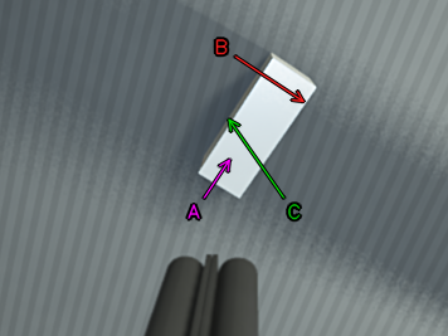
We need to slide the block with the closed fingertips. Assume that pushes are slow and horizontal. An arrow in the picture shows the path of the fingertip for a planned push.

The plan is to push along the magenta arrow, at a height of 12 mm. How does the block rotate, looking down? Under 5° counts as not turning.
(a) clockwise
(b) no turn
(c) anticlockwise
b
